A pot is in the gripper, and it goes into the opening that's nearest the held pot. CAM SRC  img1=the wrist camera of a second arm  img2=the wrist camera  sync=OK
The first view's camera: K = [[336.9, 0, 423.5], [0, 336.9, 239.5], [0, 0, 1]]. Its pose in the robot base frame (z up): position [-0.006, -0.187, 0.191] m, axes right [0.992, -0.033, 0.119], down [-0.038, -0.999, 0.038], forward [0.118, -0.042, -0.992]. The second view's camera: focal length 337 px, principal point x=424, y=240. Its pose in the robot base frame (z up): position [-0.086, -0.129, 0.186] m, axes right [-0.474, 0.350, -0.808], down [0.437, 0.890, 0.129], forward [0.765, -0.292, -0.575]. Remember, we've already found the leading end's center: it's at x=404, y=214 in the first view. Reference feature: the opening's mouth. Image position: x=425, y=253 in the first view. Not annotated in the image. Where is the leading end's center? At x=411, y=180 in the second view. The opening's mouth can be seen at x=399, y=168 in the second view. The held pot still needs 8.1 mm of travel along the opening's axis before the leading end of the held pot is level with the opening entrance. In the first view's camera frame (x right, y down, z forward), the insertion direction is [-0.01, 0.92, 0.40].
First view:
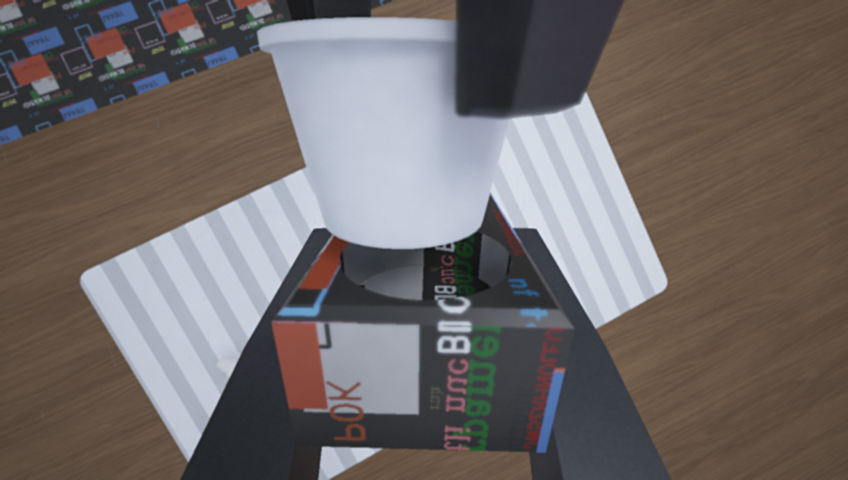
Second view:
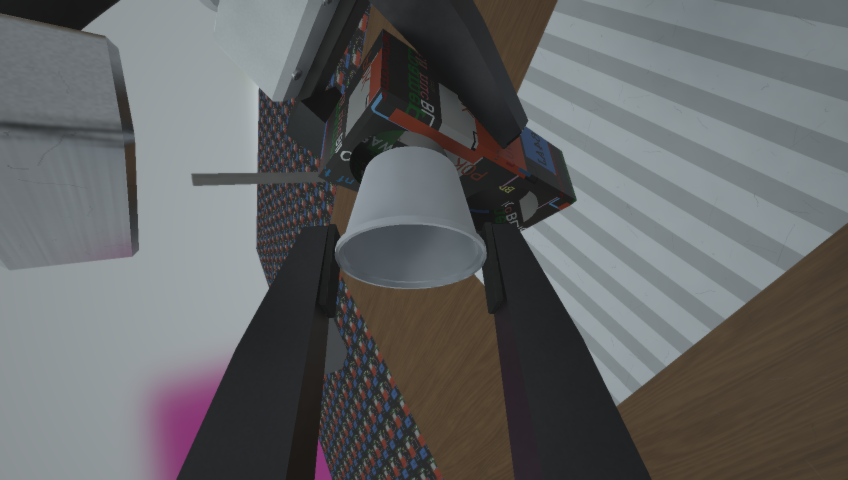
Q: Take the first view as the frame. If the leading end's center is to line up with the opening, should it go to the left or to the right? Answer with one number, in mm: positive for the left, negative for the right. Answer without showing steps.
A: -4.7

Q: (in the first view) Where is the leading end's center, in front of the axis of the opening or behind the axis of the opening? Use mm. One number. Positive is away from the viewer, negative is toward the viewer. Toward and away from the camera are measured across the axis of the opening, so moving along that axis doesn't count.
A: +2.1

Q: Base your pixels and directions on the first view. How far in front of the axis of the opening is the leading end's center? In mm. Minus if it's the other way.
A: -2.1
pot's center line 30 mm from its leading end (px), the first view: x=402, y=55
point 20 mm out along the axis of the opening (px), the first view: x=426, y=160
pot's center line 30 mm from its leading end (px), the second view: x=411, y=256
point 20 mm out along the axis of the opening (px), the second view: x=399, y=213
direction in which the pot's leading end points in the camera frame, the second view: [-0.02, -0.87, 0.49]
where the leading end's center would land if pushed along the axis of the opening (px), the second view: x=410, y=162
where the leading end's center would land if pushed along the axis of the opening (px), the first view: x=404, y=249

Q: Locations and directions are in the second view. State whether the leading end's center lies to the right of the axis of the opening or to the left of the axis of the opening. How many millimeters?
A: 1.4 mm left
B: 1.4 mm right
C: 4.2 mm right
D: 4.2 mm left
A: C

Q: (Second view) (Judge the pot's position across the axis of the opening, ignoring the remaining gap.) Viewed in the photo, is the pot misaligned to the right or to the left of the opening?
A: Right
